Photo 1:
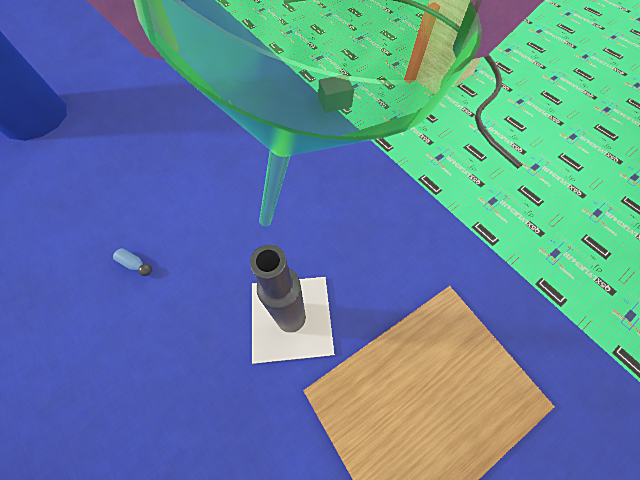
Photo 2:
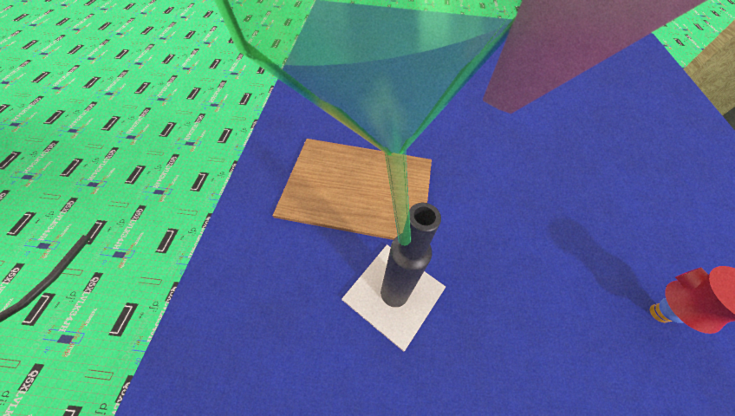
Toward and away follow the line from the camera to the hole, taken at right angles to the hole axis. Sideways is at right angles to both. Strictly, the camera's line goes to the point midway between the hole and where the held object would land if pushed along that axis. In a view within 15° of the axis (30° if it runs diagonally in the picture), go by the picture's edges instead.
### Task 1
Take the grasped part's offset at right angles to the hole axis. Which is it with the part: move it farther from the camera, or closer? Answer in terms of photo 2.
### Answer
Move it farther from the camera, 16.8 mm.
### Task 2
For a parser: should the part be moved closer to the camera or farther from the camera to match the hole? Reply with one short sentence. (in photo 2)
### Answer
It should be moved farther from the camera.
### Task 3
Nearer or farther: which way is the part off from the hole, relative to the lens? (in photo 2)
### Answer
Nearer
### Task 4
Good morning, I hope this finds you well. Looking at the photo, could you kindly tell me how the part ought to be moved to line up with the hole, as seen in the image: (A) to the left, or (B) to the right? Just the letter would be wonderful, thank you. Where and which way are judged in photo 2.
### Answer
B
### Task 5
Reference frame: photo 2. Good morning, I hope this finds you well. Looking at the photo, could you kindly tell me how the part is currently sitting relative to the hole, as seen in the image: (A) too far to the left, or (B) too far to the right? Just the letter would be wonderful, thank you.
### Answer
A
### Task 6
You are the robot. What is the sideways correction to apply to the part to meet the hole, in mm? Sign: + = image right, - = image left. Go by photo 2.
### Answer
+4.7 mm
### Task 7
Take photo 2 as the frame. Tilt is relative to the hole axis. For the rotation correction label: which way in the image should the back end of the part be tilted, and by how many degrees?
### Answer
Right, 13.7°
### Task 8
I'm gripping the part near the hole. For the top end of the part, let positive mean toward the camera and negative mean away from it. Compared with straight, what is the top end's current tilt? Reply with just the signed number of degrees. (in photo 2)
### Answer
-5.6
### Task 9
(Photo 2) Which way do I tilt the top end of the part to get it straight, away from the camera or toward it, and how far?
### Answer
Toward the camera, 5.6 degrees
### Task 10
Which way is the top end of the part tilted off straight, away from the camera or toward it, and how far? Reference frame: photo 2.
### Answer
Away from the camera, 5.6 degrees
